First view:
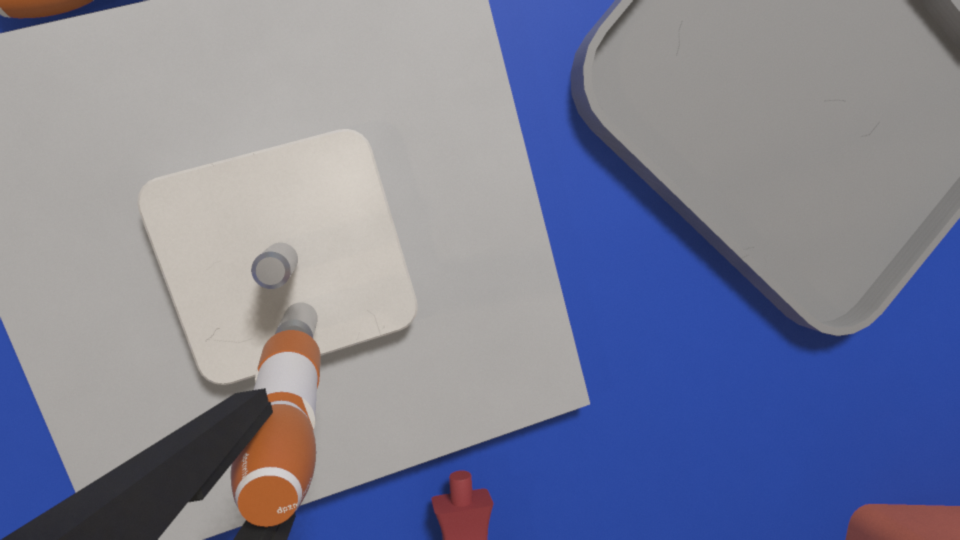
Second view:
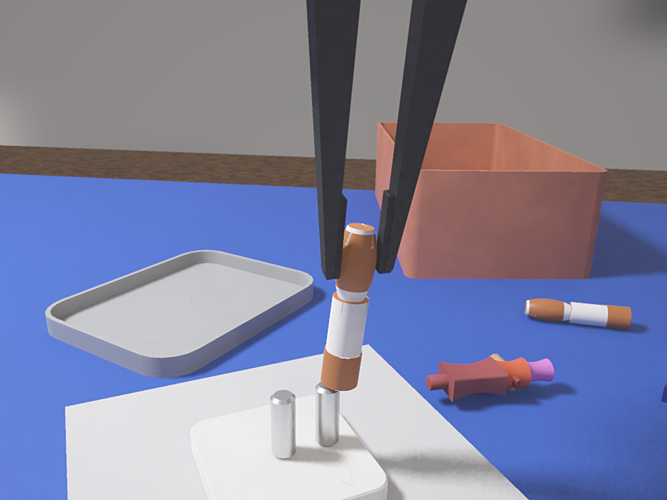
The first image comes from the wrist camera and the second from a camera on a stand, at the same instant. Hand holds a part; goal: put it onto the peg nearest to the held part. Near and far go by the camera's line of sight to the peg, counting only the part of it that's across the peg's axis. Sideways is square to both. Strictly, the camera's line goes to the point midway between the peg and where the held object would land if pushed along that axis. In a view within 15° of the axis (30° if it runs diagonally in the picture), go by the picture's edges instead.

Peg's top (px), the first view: [293, 338]
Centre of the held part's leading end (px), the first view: [291, 356]
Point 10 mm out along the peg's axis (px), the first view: [289, 349]
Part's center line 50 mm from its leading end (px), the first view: [272, 473]
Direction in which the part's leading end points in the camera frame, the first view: [-0.22, -0.25, 0.94]
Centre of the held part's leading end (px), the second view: [338, 381]
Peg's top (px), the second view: [327, 384]
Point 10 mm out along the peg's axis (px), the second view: [328, 359]
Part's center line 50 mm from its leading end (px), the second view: [358, 248]
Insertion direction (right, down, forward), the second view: [-0.01, 0.94, 0.33]
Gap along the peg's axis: 1.1 mm
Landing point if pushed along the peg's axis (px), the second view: [338, 384]
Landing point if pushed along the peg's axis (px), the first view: [291, 355]
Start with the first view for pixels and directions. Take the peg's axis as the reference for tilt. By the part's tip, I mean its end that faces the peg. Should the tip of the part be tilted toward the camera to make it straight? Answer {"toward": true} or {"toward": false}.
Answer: {"toward": false}
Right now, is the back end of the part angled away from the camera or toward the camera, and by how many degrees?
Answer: Away from the camera, 6 degrees
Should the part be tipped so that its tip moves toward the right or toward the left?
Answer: Its tip should move toward the right.
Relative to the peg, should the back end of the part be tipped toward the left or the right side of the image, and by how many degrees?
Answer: Toward the left side, 4 degrees
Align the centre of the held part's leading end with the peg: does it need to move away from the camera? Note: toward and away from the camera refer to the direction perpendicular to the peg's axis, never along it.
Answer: No
